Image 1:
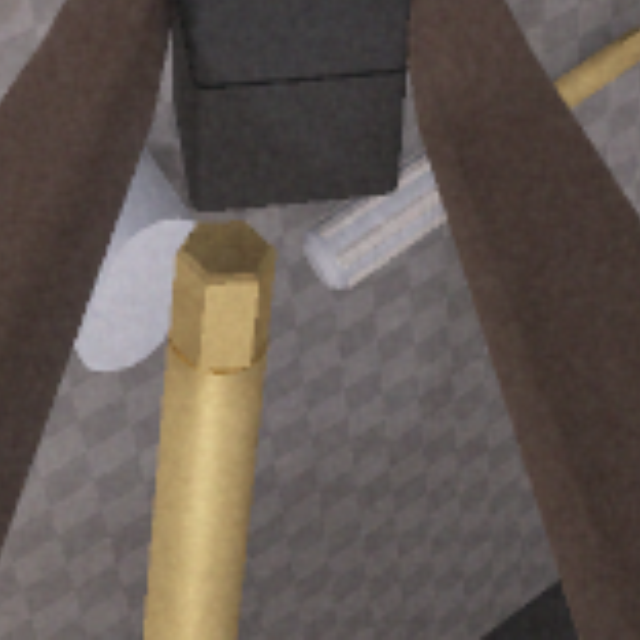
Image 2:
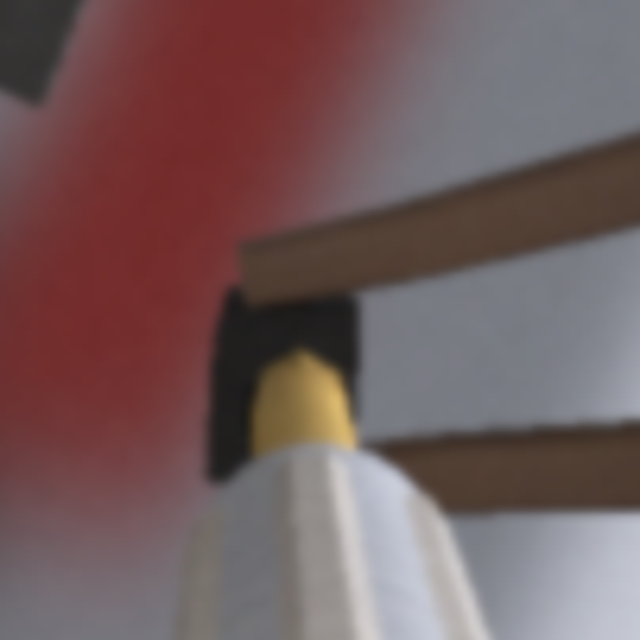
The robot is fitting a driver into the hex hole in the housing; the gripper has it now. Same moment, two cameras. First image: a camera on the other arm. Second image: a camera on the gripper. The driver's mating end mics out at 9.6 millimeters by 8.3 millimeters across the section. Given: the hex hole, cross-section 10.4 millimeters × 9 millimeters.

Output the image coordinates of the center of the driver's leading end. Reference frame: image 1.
(227, 247)
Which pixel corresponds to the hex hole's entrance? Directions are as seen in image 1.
(280, 139)
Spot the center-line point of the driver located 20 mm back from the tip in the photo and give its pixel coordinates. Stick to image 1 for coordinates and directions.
(210, 419)
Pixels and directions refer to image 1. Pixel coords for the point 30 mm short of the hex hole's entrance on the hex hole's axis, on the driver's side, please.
(270, 389)
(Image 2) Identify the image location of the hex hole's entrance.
(282, 412)
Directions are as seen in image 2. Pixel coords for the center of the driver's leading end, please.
(298, 392)
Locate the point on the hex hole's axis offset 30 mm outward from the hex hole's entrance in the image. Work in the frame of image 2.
(273, 489)
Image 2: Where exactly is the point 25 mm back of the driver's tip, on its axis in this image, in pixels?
(303, 441)
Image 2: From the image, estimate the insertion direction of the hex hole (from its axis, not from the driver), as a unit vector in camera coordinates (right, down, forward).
[-0.01, -0.20, 0.98]
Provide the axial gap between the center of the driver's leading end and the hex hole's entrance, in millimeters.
10
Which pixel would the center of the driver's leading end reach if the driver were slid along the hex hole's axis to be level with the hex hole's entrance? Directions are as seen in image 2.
(300, 370)
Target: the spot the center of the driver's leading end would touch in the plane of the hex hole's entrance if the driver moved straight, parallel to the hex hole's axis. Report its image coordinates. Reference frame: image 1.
(229, 157)
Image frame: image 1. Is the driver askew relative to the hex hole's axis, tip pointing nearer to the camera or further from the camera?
Further
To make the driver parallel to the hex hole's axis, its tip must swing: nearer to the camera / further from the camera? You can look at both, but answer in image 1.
Nearer
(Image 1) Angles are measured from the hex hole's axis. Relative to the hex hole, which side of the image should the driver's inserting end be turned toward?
Left
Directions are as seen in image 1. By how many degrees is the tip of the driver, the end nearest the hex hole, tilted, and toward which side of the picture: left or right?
3° to the right
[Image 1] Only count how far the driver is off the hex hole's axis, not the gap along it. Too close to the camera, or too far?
Too close.
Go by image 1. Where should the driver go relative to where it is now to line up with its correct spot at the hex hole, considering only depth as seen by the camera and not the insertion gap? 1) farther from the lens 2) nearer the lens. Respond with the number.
1
